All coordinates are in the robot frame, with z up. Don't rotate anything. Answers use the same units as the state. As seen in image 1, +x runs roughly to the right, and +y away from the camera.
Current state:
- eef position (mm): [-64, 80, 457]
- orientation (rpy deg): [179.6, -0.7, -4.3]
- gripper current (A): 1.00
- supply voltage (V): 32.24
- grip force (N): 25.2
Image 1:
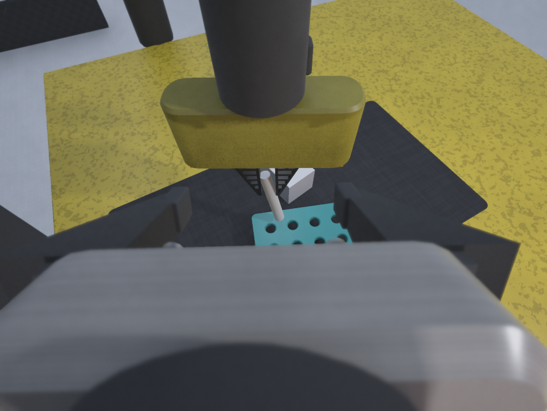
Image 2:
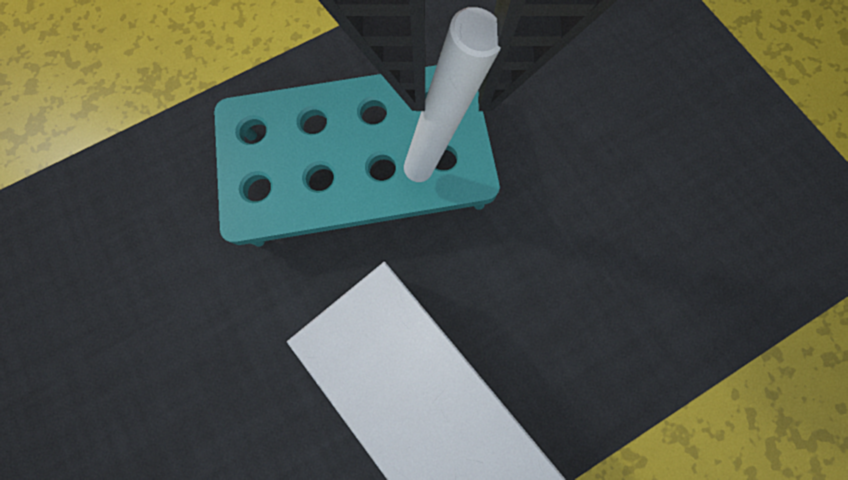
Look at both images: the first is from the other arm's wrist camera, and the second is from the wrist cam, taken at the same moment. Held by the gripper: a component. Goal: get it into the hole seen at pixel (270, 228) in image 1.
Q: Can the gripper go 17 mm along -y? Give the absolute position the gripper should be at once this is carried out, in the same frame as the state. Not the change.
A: [-64, 63, 457]
